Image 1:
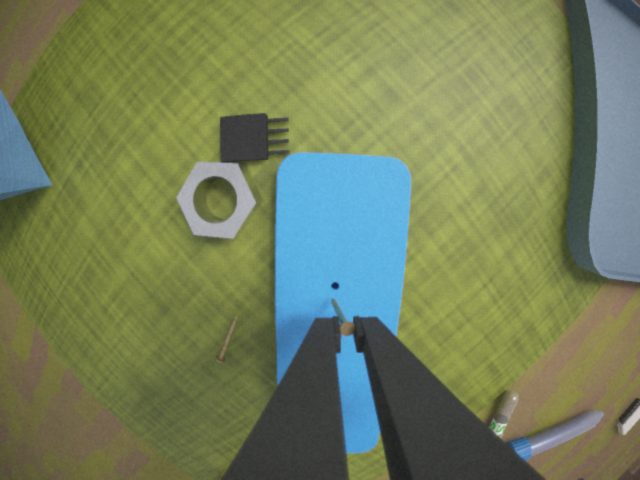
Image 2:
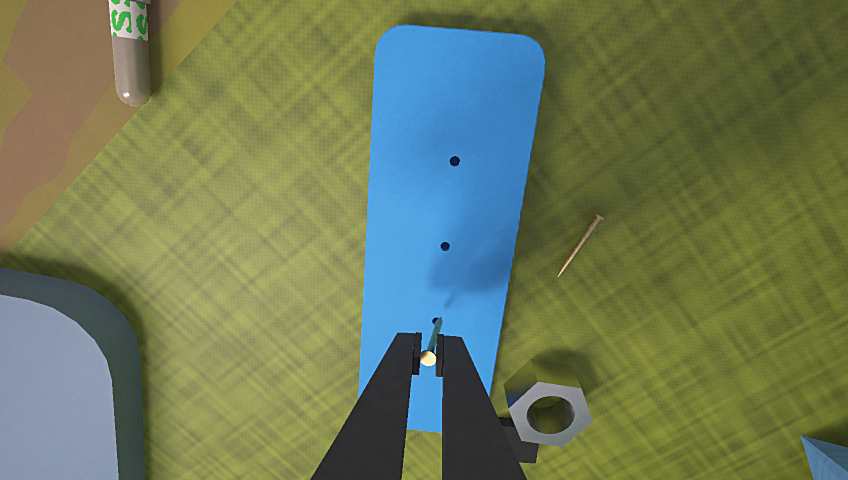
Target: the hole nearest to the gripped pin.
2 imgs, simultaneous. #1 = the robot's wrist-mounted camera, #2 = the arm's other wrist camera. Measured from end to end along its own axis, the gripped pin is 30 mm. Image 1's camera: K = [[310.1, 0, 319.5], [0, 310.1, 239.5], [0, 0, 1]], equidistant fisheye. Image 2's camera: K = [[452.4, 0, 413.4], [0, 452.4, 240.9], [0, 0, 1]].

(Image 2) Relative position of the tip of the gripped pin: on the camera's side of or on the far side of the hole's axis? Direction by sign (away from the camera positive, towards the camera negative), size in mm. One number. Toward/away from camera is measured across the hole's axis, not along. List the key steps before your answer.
Image 2: tip at (440, 317), hole at (436, 321)
Image 1: tip at (332, 298), hole at (335, 286)
Let g be the gap along the axis, d the offset away from image 2's camera, and s the offset to the right in image 2
s ≈ 1.7 mm
In image 2 it looks -1.8 mm out along the axis: 0.5 g + 0.87 d - 0.01 s = -1.8
In image 1 it looks 5.2 mm out along the axis: 0.32 g - 0.94 d - 0.09 s = 5.2
Solving: g = 4.0 mm, d = -4.3 mm
Final answer: -4.3

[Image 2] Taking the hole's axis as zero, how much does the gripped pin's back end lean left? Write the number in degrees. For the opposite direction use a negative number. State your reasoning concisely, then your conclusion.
Tip at (440, 317)
30 mm back along its center line: (428, 358)
If it were straight, that would be at (440, 360)
The difference has a component of 12.7 px left
At about 2.9 px/mm, that's 12.7 / 2.9 = 4.4 mm
Its back end leans asin(4.4 / 30) = 8° that way, so its tip points right
Final answer: 8
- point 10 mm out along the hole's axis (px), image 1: (336, 293)
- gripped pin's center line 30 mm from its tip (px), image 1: (347, 328)
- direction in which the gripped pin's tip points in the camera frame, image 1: [-0.15, -0.19, 0.97]
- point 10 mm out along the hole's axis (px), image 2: (436, 334)
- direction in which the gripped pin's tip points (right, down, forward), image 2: [0.20, -0.32, 0.93]
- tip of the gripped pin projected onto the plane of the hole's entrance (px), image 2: (440, 312)
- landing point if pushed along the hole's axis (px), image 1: (331, 295)

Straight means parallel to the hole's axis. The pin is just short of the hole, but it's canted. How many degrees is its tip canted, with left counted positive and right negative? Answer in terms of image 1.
+8°

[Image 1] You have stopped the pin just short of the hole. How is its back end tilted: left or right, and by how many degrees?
Right, 8°
